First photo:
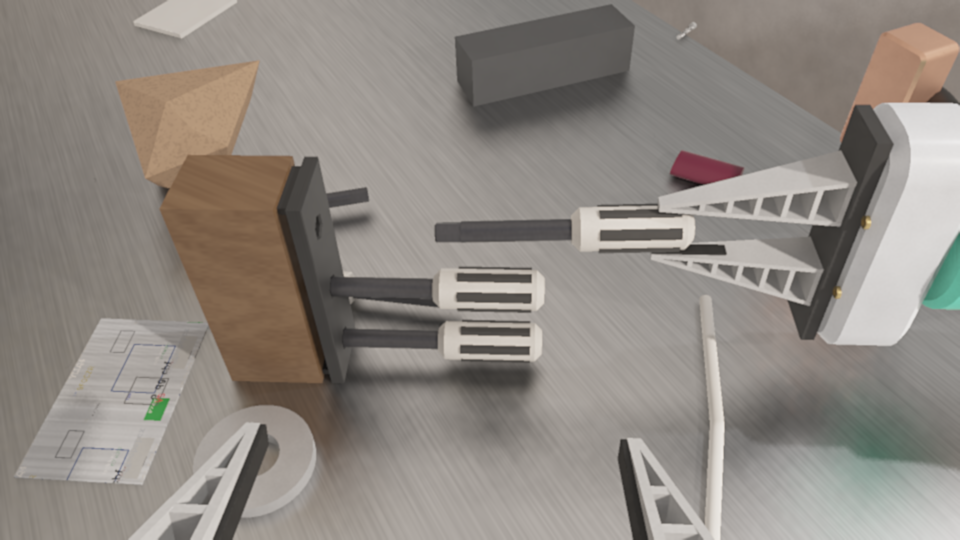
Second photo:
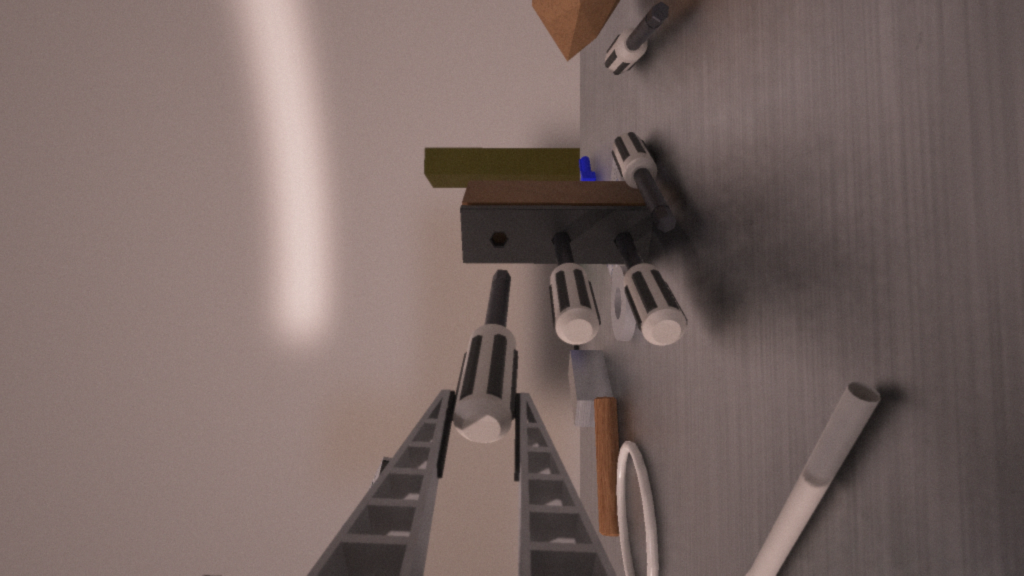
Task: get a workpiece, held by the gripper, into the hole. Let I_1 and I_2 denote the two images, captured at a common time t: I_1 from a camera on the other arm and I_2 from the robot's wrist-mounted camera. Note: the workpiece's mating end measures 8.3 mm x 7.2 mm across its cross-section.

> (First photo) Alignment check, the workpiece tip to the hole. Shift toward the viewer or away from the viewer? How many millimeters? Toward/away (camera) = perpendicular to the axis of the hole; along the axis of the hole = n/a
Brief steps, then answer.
The first photo: tip at (435, 232), hole at (318, 226)
The second photo: tip at (502, 276), hole at (499, 239)
Let g be the gap along the axis, d the offset away from the first photo's camera, and s the offset downward in the first photo
s ≈ 1.5 mm
In the first photo it looks 44.0 mm out along the axis: 0.97 g + 0.26 d = 44.0
In the second photo it looks 16.4 mm out along the axis: 0.39 g - 0.74 d + 0.55 s = 16.4
Solving: g = 44.7 mm, d = 2.5 mm
=> 2.5 mm toward

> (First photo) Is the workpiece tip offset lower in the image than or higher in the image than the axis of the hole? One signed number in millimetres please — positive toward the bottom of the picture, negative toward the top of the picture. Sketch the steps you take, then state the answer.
Tip at (435, 232), hole at (318, 226)
Gap along the axis ≈ 44.8 mm
Pushed straight in, it lands at (320, 230)
Its miss has a component of 3.8 px toward the bottom of the picture
Scale that way ≈ 2.59 px/mm
Offset = 3.8 / 2.59 = 1.5 mm
=> 1.5

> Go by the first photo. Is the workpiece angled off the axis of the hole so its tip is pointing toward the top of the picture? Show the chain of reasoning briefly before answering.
Tip at (435, 232)
50 mm back along its center line: (565, 229)
If it were straight, that would be at (565, 234)
The difference has a component of 4.7 px toward the top of the picture
At about 2.62 px/mm, that's 4.7 / 2.62 = 1.8 mm
Its back end leans asin(1.8 / 50) = 2° that way, so its tip points toward the bottom of the picture
=> No

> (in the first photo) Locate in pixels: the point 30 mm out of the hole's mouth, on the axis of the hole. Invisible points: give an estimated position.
(396, 228)

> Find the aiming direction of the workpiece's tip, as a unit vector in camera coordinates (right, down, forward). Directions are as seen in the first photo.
[-1.00, 0.02, 0.06]

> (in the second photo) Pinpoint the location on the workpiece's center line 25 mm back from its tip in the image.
(498, 302)

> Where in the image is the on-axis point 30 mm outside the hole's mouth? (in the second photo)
(497, 264)

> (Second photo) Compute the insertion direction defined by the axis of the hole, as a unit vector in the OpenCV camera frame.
[0.02, -0.48, 0.88]

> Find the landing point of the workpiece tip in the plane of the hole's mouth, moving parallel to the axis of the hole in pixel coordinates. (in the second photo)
(504, 238)

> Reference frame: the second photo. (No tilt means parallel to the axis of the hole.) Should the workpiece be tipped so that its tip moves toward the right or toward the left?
Its tip should move toward the left.

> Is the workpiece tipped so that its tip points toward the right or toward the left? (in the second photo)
Its tip points toward the right.
